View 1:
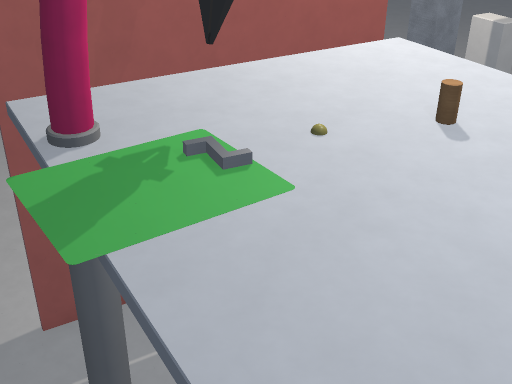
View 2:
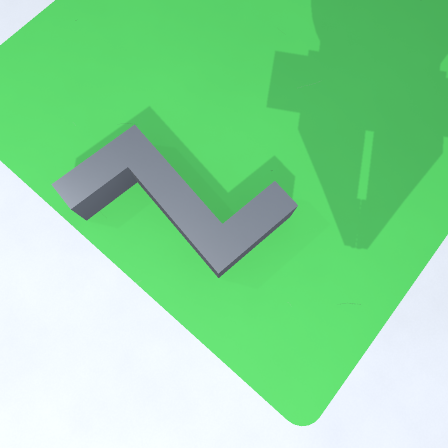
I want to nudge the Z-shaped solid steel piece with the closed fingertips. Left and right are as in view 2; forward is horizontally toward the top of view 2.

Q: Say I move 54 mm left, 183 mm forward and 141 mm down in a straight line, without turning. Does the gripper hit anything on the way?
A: Yes
